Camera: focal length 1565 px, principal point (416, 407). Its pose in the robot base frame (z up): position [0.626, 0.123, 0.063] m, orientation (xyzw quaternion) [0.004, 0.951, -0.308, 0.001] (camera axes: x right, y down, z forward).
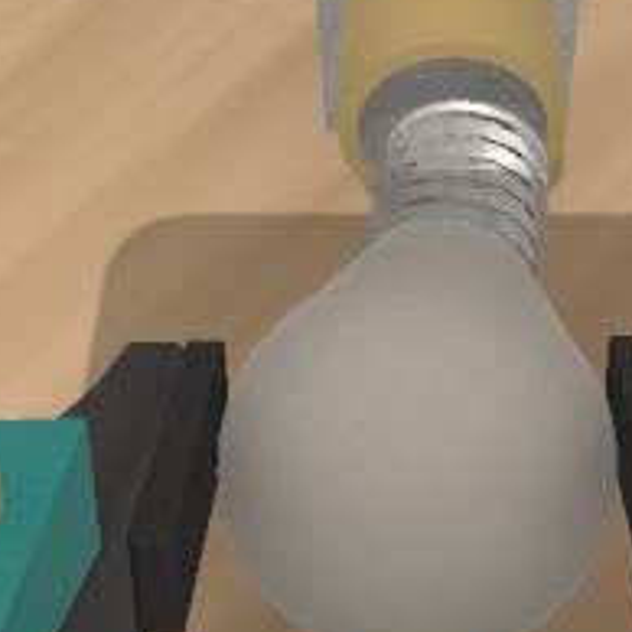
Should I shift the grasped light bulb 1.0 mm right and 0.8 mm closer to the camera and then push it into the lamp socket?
No. That move goes the wrong way. Swing the grasped light bulb's tail end 8° right, pivoting on its leading end. Move the grasped light bulb 1.0 mm left and 0.8 mm closer to the camera. Then guide it straight in.
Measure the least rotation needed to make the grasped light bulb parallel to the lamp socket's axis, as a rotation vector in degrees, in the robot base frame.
[0, 0, 8]
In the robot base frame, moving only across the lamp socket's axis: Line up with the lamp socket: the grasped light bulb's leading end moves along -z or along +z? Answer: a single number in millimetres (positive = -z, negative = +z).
-0.7
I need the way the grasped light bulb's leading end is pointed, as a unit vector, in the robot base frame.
[-0.14, -0.99, 0.00]
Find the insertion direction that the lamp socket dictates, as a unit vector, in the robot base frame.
[0.00, -1.00, 0.00]
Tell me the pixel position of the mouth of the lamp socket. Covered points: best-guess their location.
(452, 130)
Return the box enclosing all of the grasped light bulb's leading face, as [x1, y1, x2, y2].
[387, 96, 548, 213]
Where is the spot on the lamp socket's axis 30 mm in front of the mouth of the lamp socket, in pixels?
(462, 483)
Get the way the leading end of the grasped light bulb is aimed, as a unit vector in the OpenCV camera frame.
[0.13, -0.80, 0.58]
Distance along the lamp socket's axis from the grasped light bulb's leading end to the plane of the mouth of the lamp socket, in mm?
2.0 mm
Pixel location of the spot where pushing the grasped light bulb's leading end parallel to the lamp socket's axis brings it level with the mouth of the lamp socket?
(466, 137)
